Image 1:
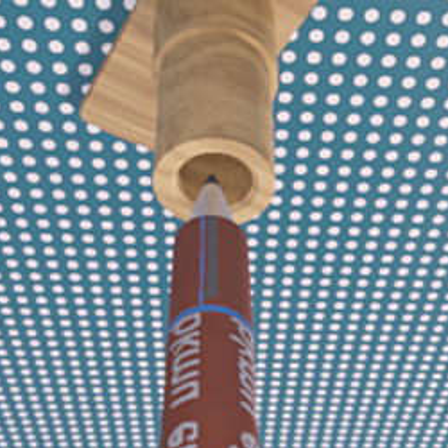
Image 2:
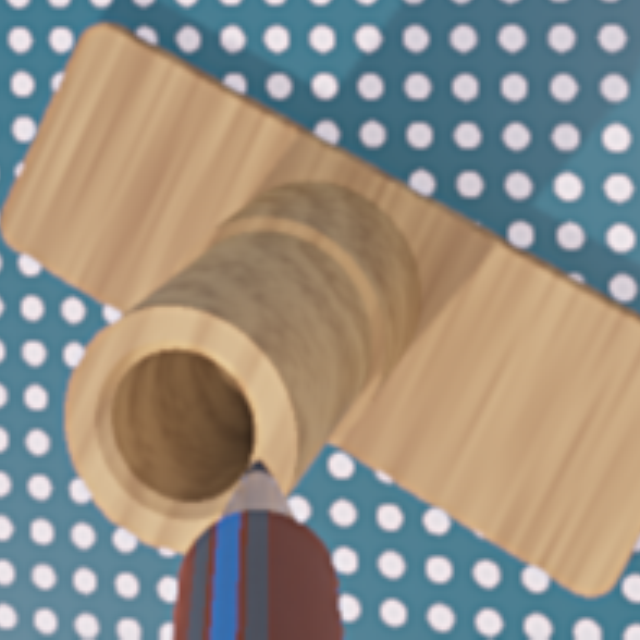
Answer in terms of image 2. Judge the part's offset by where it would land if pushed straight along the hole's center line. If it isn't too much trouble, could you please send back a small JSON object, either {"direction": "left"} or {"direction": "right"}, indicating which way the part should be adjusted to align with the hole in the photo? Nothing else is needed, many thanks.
{"direction": "left"}
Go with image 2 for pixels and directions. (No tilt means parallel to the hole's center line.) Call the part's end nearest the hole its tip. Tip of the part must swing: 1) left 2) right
2
